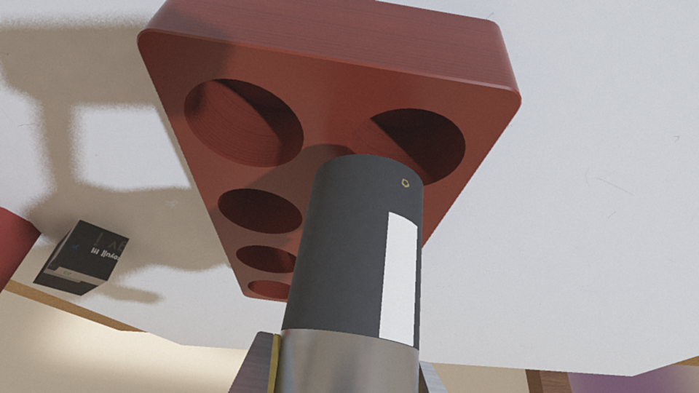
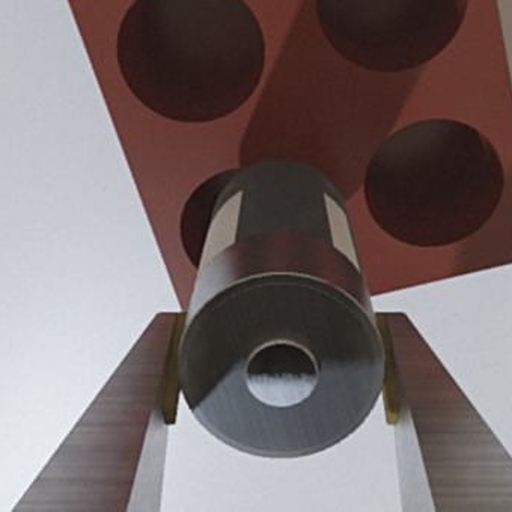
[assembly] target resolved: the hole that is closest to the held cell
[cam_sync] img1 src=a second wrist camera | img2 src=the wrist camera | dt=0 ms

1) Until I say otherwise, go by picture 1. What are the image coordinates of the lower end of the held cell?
[367, 186]
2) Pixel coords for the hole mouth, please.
[404, 153]
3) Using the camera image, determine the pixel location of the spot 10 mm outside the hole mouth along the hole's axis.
[404, 179]
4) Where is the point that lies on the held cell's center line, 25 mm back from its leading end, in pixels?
[358, 265]
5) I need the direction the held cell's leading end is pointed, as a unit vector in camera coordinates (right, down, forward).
[0.13, -0.86, 0.49]
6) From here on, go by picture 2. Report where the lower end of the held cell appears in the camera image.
[280, 224]
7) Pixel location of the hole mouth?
[248, 230]
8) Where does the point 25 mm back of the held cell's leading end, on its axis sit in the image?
[280, 269]
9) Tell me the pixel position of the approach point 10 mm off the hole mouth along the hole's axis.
[246, 249]
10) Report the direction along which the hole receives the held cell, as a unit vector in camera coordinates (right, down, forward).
[0.00, -0.31, 0.95]
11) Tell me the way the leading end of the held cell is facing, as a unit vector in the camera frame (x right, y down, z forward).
[0.00, -0.21, 0.98]
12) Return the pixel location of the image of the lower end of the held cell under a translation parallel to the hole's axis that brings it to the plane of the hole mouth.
[280, 204]
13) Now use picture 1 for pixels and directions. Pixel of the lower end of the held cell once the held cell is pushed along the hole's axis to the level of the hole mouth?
[369, 159]
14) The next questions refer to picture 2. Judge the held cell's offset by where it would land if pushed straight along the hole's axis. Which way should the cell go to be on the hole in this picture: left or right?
left
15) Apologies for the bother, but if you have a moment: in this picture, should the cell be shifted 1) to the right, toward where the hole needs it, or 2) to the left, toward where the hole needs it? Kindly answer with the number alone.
2
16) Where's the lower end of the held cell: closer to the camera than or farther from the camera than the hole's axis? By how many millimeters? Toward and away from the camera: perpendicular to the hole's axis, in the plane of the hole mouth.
8.0 mm closer
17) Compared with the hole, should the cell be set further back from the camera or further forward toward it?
Further back
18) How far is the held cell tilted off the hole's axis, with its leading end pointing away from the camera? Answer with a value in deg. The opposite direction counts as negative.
5.5
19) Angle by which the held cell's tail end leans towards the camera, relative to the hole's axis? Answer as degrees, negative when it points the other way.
5.5
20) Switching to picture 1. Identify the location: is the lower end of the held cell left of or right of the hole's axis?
Left
